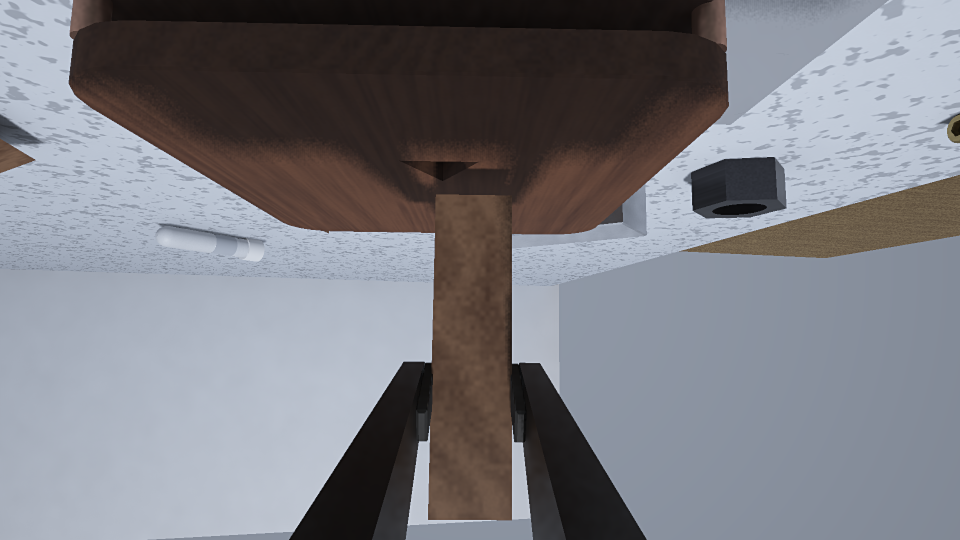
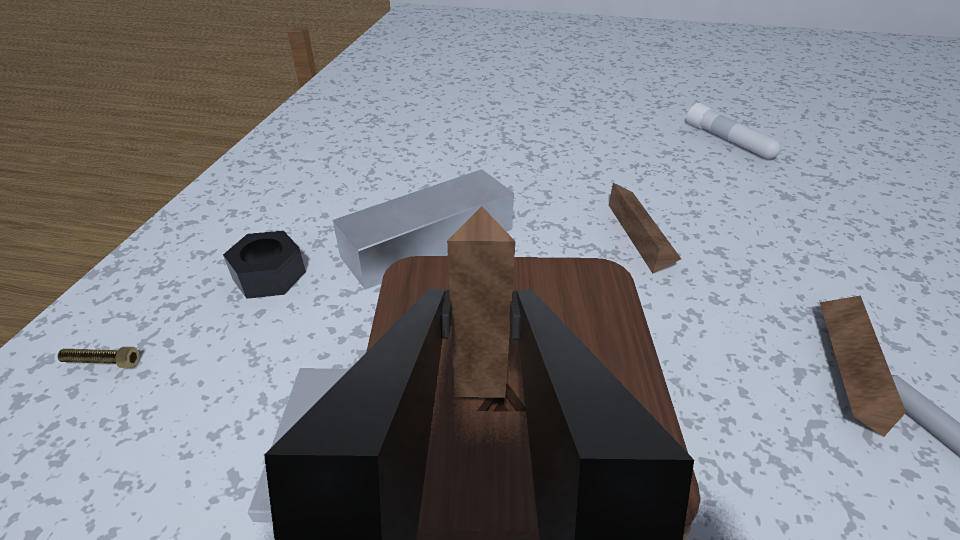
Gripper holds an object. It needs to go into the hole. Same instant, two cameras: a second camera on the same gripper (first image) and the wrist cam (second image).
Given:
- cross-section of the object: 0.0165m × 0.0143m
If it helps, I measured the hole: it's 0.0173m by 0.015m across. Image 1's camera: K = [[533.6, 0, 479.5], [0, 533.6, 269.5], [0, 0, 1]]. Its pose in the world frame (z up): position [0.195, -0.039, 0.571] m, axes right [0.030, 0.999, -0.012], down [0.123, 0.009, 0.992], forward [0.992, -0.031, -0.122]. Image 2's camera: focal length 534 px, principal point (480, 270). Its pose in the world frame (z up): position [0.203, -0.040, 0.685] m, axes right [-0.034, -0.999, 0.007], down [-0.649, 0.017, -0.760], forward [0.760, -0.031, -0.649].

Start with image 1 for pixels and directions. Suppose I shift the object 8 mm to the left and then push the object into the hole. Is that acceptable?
Not yet. Tilt the object's tail end 2 degrees away from the viewer, pivoting on its leading end. Then make that move, and push it straight in.
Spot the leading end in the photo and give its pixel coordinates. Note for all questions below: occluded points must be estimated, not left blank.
(473, 201)
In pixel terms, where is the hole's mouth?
(440, 168)
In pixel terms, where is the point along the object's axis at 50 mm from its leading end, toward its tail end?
(471, 431)
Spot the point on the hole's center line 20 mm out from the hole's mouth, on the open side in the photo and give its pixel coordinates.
(438, 255)
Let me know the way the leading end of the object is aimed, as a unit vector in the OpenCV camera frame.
[0.01, -0.99, 0.17]
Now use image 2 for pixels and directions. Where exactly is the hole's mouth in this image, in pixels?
(502, 398)
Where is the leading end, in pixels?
(480, 384)
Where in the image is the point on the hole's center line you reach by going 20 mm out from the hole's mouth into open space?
(504, 360)
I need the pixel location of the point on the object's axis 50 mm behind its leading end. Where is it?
(481, 276)
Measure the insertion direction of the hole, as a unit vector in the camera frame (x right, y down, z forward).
[-0.01, 0.76, 0.65]
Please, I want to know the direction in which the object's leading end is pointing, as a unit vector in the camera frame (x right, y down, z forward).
[0.00, 0.73, 0.68]
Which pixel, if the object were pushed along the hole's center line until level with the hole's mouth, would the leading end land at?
(479, 398)
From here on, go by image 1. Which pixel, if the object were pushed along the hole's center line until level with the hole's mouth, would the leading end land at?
(474, 169)
